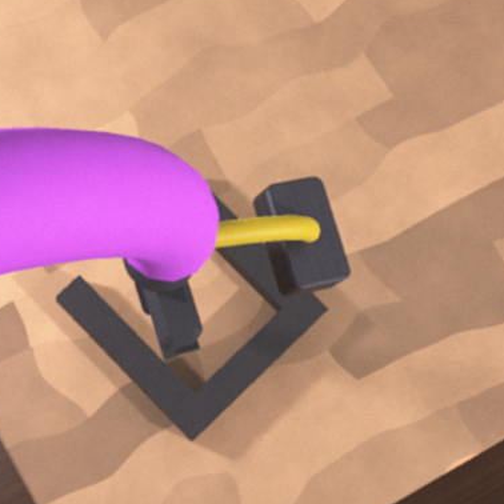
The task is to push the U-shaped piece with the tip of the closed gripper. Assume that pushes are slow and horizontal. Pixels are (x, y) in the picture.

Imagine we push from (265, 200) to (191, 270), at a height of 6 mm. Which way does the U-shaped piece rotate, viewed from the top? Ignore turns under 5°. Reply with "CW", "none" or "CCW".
CCW
